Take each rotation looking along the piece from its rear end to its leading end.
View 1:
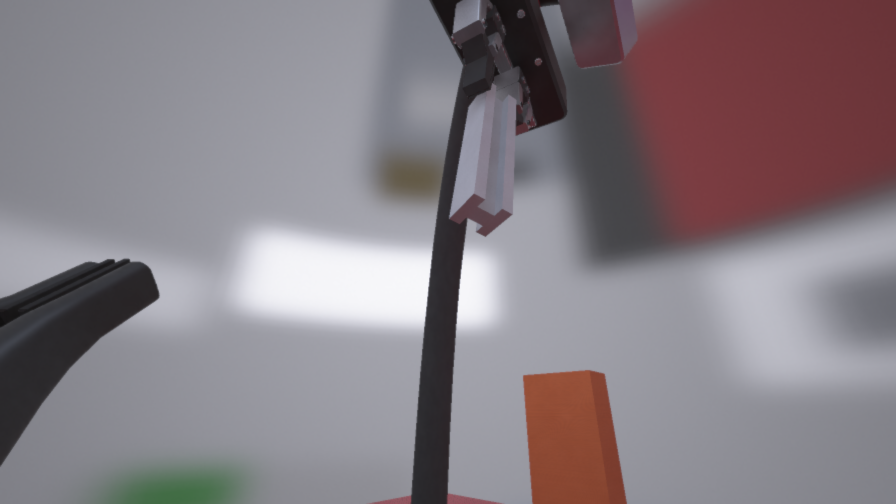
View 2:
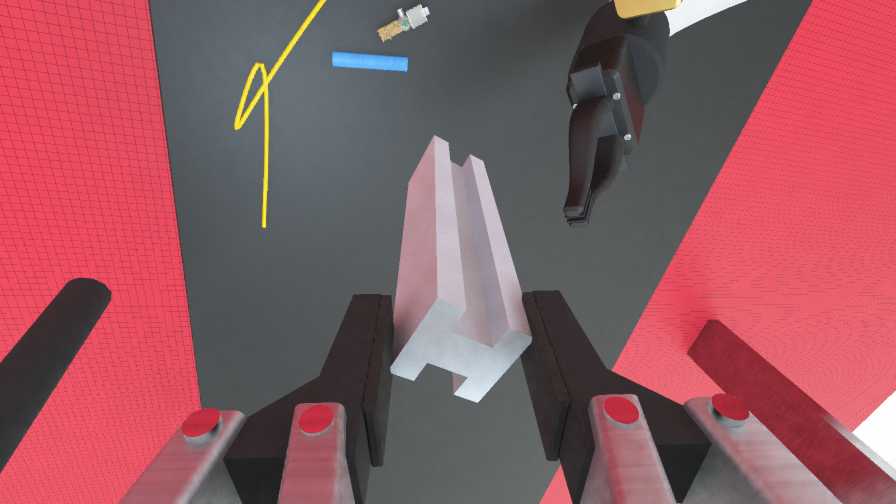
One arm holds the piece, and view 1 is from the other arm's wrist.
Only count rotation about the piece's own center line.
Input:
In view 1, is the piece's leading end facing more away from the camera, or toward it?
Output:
Toward

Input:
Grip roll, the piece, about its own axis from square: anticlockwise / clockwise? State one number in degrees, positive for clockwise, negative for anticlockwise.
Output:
29

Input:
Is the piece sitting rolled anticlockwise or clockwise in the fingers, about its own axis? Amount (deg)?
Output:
Clockwise, 29 deg
